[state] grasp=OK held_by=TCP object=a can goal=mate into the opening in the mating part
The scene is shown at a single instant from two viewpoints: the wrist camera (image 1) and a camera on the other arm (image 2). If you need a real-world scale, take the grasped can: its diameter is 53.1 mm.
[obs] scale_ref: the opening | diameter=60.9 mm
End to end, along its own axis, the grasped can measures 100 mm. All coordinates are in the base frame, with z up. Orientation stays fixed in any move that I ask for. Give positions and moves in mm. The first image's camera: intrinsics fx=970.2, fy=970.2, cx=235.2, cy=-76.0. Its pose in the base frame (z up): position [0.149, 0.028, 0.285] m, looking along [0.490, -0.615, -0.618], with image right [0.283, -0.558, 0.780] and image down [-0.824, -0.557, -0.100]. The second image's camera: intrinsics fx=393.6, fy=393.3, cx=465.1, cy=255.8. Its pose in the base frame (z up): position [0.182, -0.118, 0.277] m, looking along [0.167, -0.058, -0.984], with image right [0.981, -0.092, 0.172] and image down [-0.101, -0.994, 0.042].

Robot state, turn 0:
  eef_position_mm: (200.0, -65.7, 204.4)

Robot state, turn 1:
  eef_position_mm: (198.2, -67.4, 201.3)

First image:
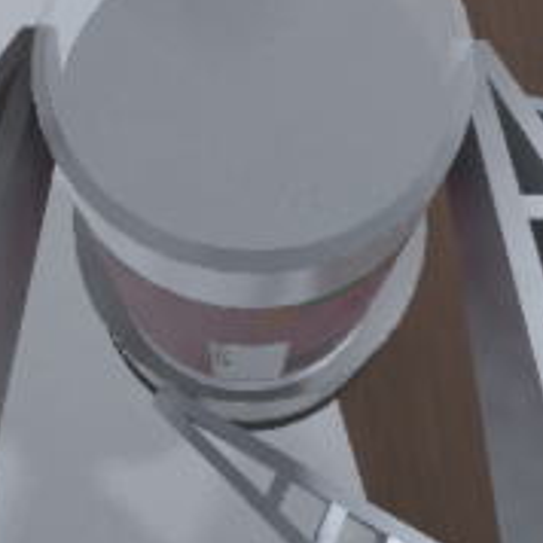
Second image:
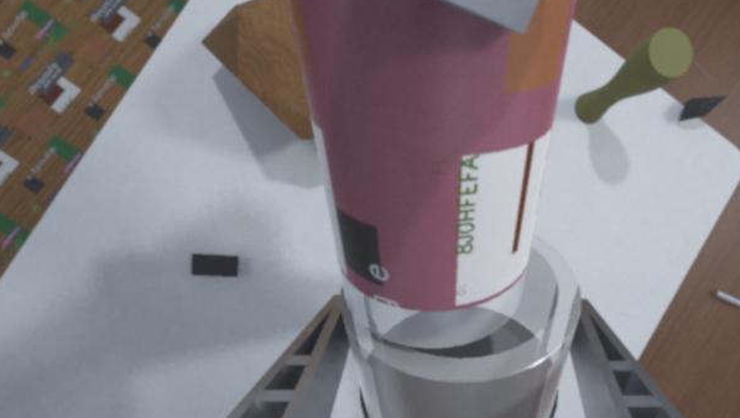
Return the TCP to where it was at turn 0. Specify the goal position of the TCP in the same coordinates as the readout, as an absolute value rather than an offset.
(200.0, -65.7, 204.4)
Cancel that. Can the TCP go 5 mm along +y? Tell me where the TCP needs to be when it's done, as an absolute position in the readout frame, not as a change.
(198.2, -62.4, 201.3)
